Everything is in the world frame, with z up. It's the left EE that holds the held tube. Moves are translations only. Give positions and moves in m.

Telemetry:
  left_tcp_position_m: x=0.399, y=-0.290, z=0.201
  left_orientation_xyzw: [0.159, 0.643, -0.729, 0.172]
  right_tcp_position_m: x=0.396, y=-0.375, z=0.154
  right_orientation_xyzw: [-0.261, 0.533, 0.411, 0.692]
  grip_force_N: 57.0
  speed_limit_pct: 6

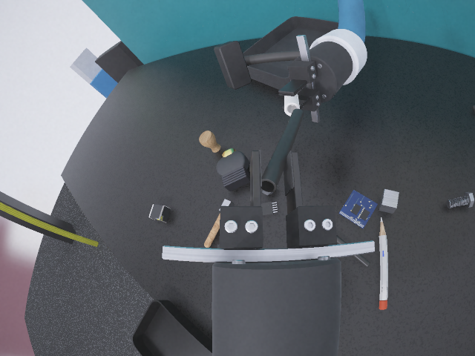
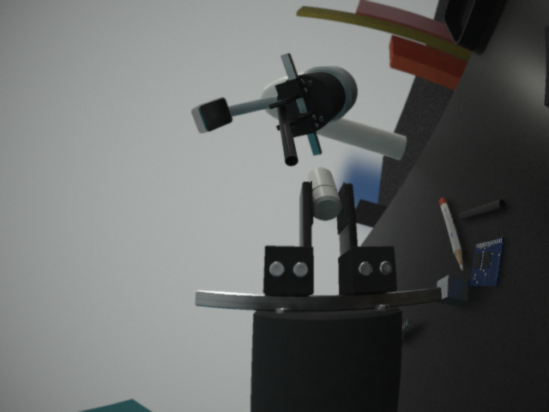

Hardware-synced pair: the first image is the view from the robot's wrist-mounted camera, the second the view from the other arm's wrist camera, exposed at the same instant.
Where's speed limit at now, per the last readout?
6%
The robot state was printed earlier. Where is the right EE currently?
x=0.396, y=-0.375, z=0.154
